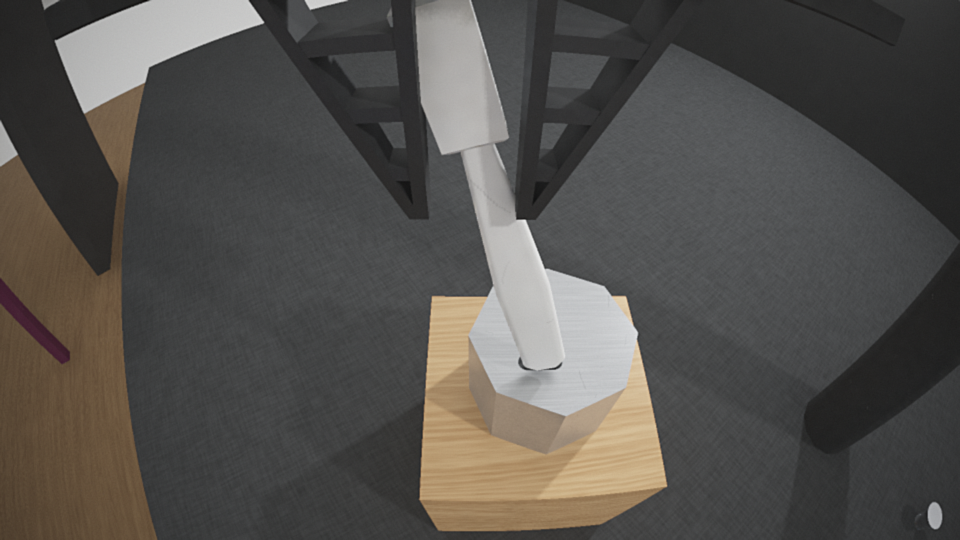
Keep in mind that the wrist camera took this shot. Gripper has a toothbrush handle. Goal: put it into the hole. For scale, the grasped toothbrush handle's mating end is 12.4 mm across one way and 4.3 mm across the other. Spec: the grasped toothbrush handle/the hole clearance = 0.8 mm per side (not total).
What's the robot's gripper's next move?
Swing the toothbrush handle's upper end 15° to the right and 6° away from the viewer, pivoting on its leading end. Roll it 2° clockwise, as seen from its upper end. Shift the toothbrush handle 1.8 mm to the left and 2.5 mm away from the viewer. Then guide it straight in.
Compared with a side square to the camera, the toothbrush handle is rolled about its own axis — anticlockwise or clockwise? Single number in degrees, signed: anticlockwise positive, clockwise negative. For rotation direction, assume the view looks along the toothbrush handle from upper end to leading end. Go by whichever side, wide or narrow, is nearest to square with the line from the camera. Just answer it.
-8
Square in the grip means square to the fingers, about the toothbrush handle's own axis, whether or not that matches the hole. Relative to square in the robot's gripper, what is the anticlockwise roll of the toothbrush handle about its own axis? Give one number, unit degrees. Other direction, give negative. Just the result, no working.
+2
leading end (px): (545, 364)
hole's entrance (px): (540, 361)
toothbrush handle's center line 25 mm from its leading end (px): (532, 321)
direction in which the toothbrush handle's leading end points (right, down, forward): [0.26, 0.63, 0.73]
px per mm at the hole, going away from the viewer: 2.8
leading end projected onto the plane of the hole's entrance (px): (544, 370)
